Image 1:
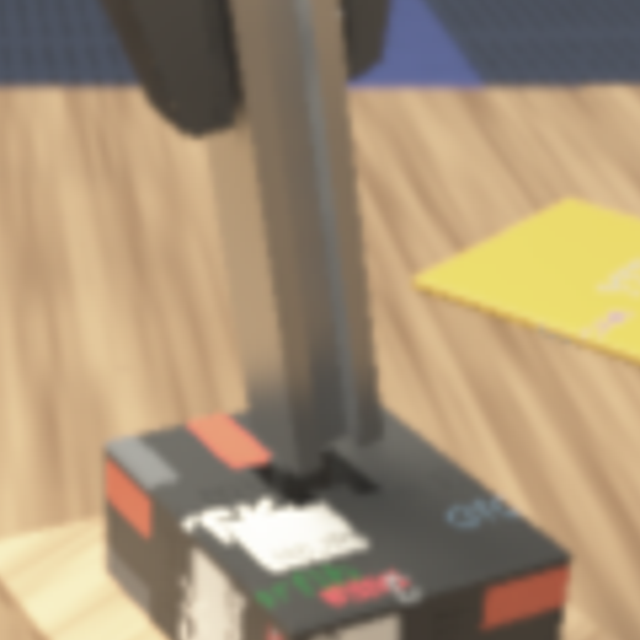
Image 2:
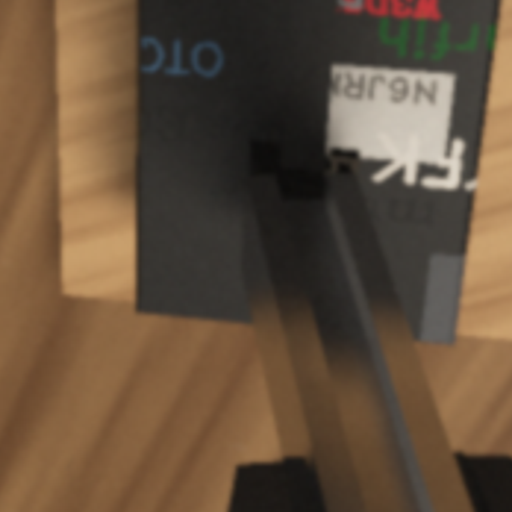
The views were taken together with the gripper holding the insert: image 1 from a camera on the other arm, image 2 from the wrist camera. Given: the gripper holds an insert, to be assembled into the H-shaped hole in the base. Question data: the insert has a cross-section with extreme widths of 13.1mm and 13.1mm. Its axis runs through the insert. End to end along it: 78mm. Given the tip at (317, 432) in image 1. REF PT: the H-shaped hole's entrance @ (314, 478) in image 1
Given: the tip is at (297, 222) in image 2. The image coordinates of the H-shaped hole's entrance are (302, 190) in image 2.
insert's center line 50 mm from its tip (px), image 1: (272, 96)
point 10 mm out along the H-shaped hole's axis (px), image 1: (318, 411)
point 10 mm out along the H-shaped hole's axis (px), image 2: (295, 237)
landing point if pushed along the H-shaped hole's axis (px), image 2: (302, 190)
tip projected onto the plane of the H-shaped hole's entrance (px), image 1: (314, 478)
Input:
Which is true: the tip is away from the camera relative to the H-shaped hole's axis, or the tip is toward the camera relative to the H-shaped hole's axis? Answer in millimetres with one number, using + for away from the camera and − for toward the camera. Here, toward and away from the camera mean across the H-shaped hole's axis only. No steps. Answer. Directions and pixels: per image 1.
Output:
0.0
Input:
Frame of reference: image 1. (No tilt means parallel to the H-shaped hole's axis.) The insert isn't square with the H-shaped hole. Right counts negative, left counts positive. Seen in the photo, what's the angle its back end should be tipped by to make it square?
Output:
-8°
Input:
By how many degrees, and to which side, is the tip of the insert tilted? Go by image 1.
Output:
8° to the right
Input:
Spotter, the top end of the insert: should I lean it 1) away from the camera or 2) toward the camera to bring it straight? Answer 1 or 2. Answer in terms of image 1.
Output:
1
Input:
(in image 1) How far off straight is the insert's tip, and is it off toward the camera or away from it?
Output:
11°, away from the camera
